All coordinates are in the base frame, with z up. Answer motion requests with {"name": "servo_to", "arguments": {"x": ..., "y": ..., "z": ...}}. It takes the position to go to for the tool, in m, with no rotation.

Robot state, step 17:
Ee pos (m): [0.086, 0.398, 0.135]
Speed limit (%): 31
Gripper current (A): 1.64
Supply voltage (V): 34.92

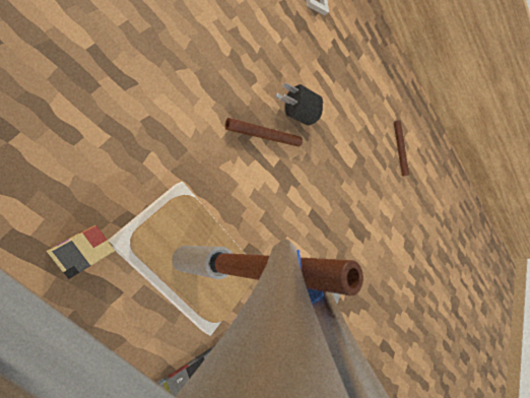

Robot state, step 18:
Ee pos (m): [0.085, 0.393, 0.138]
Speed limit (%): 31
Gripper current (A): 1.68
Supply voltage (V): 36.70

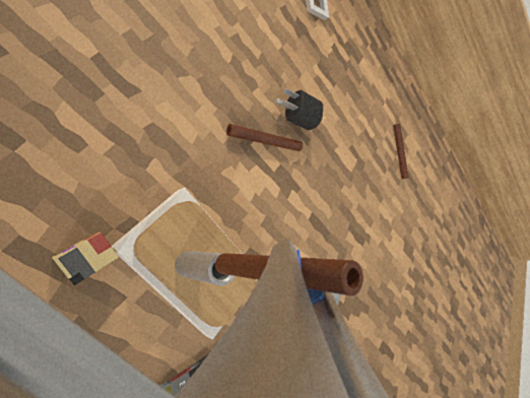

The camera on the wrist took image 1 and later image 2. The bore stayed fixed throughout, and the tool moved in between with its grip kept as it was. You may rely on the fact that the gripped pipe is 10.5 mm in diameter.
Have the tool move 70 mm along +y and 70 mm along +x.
{"name": "servo_to", "arguments": {"x": 0.155, "y": 0.463, "z": 0.138}}

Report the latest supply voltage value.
36.70 V
